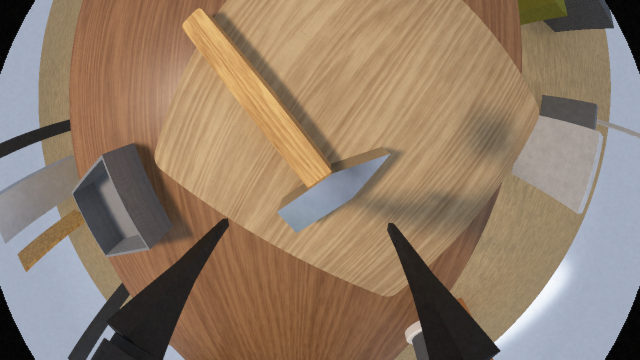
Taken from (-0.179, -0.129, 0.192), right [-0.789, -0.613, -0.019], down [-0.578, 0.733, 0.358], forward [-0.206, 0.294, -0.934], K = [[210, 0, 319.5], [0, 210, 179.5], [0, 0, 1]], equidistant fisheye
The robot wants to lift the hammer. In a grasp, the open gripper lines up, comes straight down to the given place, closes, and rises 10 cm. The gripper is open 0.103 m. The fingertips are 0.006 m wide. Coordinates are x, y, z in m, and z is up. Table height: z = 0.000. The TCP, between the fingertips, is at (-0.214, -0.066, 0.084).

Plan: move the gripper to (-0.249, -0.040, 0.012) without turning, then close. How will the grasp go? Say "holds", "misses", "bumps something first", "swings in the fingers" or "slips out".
slips out
